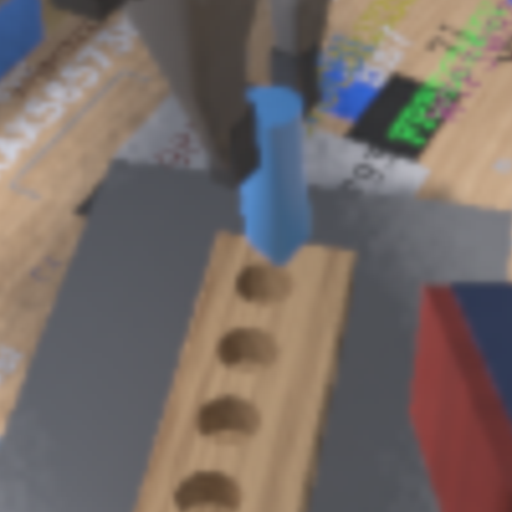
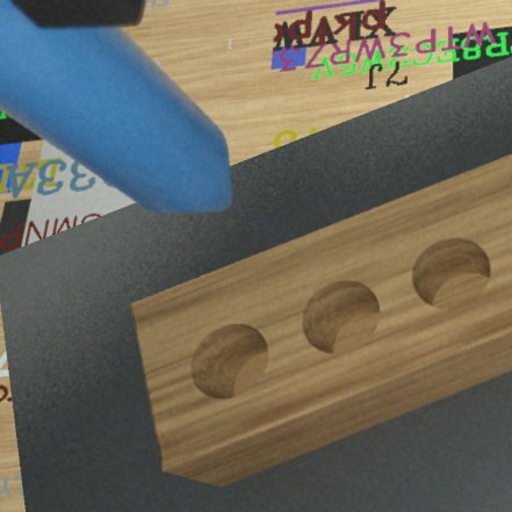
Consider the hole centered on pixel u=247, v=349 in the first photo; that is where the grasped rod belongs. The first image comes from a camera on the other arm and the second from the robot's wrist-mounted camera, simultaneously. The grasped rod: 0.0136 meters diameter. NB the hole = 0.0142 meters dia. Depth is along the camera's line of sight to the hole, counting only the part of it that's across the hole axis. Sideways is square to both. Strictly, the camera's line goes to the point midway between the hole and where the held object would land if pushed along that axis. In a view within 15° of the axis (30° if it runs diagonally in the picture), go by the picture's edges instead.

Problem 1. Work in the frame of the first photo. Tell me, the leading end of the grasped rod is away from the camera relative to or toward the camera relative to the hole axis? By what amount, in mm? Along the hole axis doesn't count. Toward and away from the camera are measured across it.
away, 2.2 mm

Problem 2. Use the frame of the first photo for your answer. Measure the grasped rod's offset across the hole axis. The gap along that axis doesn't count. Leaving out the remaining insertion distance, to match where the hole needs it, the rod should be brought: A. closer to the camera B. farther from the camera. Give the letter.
A

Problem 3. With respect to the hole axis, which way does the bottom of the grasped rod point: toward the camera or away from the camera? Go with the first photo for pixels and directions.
toward

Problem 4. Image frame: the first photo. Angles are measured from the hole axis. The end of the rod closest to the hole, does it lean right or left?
It leans right.

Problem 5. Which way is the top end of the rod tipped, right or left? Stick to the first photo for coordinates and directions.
It's tipped left.
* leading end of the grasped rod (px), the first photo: [280, 259]
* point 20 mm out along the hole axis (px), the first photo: [247, 290]
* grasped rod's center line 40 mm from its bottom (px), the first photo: [268, 111]
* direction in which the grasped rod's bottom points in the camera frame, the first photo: [0.10, 0.80, 0.59]
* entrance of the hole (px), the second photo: [340, 316]
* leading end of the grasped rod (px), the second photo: [218, 197]
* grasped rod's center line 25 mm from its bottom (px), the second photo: [49, 57]
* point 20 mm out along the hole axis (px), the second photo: [281, 256]
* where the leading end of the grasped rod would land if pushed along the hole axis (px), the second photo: [313, 293]
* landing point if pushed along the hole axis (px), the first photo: [278, 342]

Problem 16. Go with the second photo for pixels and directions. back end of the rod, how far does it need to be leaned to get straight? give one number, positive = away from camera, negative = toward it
+3.8°
